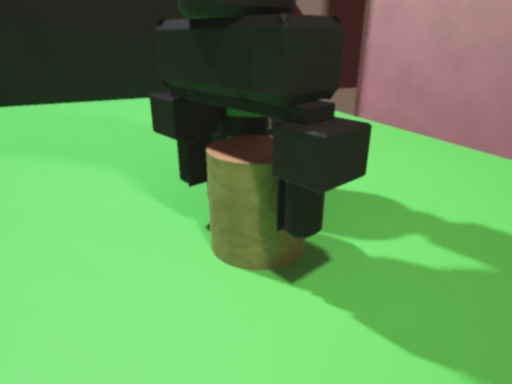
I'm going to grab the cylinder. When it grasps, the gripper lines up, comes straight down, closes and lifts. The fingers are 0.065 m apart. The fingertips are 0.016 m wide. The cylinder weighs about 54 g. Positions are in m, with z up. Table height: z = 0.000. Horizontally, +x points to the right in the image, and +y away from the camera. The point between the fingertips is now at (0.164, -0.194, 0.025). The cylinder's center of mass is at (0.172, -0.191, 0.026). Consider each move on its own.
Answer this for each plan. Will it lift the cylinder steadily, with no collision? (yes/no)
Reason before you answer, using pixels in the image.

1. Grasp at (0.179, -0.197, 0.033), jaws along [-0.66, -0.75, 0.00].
Open fingertips: (223, 210) and (312, 170)
Their height above the table: 0.033 m
Way in: clear.
The fingers overlap it by 0.018 m from their tips.
Width at the pads: 0.047 m
Once gripped, the pads press on it about 5° from head-on.
Weight: about 54 g
Center of mass: (257, 198), 0.009 m horizontally from the middle of where it's gripped
The pads can hold that.
Answer: yes

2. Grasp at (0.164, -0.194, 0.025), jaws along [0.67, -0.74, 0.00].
Open fingertips: (202, 183) and (289, 225)
Their height above the table: 0.025 m
Way in: clear.
The fingers overlap it by 0.026 m from their tips.
Width at the pads: 0.047 m
Once gripped, the pads press on it head-on.
Weight: about 54 g
Center of mass: (257, 198), 0.008 m horizontally from the middle of where it's gripped
The pads can hold that.
Answer: yes
